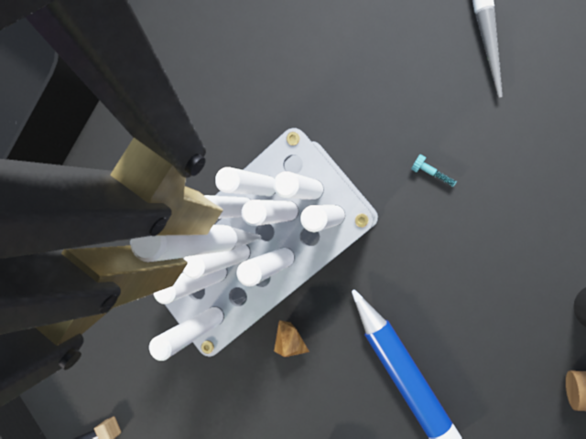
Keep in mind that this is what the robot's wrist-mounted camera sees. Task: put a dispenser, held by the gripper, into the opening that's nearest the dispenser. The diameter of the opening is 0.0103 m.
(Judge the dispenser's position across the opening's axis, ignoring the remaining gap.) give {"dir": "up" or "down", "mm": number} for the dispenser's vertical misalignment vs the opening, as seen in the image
{"dir": "down", "mm": 2}
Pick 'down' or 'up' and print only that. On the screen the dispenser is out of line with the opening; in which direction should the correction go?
up
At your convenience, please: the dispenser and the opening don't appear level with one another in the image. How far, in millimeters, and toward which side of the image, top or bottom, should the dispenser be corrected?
Toward the top, 2 mm
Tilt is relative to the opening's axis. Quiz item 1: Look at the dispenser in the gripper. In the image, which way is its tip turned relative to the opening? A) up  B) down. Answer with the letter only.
B
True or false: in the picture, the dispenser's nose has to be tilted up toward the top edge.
True
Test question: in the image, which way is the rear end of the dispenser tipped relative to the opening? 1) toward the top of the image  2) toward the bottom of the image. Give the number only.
1
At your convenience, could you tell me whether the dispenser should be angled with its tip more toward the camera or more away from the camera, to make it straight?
Toward
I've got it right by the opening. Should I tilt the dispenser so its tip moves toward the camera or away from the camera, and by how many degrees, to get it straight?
Tip toward the camera, 3°
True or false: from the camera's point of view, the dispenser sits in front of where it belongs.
True
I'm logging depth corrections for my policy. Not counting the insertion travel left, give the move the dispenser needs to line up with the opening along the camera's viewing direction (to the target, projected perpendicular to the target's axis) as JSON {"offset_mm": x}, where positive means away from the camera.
{"offset_mm": 2}
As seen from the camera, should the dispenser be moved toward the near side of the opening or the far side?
far
